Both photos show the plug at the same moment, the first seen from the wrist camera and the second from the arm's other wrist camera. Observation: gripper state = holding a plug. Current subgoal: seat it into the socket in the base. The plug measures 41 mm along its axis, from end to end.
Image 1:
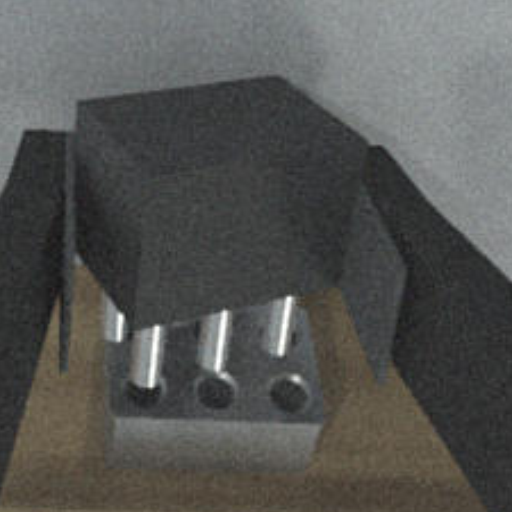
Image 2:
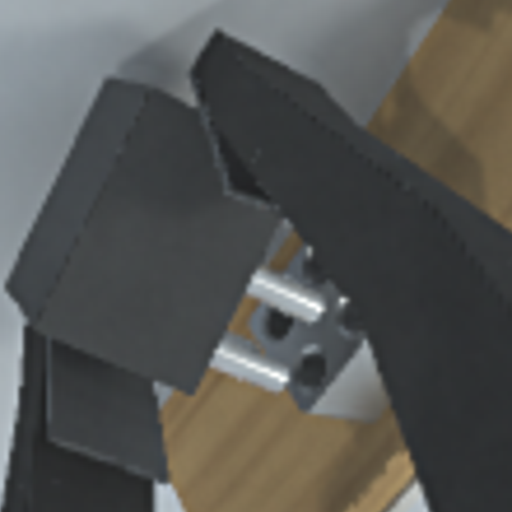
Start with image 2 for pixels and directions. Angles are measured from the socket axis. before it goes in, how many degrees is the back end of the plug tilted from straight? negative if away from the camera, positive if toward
-15°
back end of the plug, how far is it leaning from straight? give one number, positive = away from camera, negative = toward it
+15°
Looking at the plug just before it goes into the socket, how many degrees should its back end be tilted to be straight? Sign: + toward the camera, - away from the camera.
+15°
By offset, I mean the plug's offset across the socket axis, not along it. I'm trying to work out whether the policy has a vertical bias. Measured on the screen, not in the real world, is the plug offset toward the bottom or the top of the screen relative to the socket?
Bottom
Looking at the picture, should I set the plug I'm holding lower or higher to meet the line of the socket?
higher
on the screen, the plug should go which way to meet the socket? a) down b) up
b
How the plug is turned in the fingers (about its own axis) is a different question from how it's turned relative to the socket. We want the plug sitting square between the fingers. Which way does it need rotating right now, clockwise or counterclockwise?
It needs rotating clockwise, by 22°.
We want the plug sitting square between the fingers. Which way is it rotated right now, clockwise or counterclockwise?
Right now it's rotated counterclockwise, by 22°.
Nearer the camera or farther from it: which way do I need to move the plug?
Nearer the camera.
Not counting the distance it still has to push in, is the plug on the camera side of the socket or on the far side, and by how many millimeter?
On the far side, 2 mm.
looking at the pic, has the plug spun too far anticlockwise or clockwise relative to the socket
anticlockwise
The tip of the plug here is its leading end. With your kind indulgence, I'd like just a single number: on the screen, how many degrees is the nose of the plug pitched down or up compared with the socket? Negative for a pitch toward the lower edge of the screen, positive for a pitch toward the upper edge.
-9°
